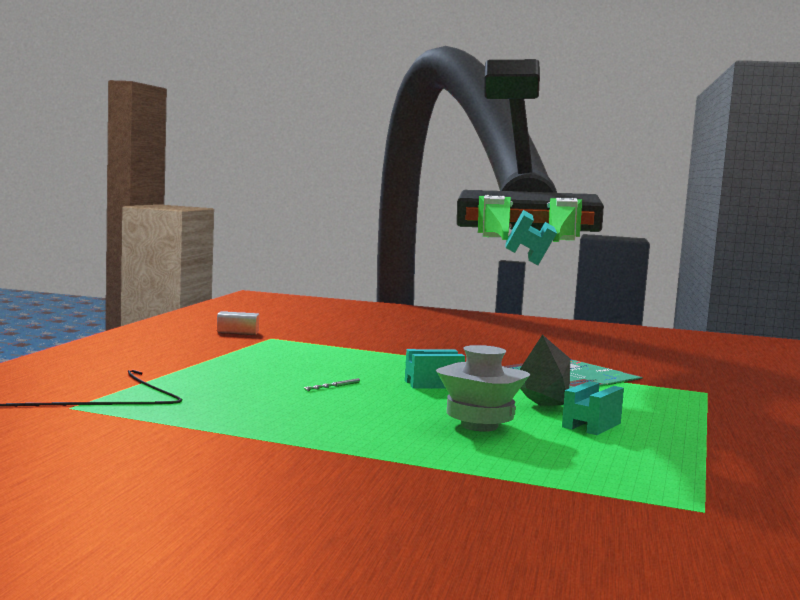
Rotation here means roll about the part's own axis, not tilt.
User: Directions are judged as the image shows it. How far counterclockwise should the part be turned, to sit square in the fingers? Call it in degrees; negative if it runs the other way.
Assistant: +27
